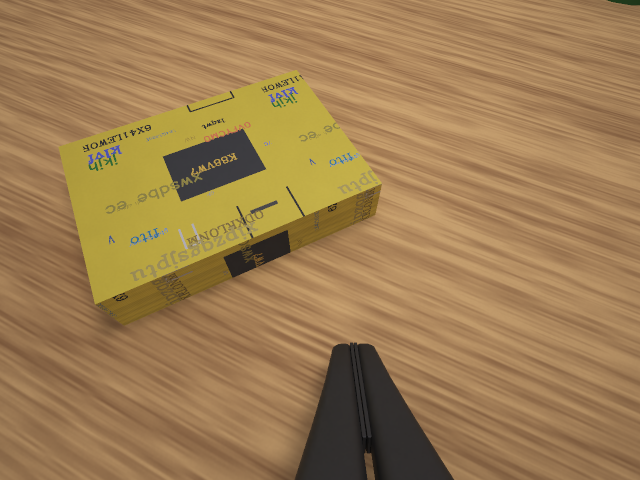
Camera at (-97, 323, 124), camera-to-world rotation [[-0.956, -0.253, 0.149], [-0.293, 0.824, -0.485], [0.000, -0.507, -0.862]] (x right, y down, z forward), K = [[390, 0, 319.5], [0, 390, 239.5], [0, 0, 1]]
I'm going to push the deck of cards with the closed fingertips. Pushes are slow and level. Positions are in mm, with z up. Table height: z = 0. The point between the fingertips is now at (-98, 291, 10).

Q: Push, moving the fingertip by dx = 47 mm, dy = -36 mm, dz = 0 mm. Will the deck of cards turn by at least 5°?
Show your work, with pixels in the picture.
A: The push goes from (353, 349) to (249, 211).
In the picture, it goes mostly up.
The center of mass is at (221, 181).
The push's line passes through the center of mass.
Pushing up, through the center of mass, slides it with almost no turn.
Answer: No
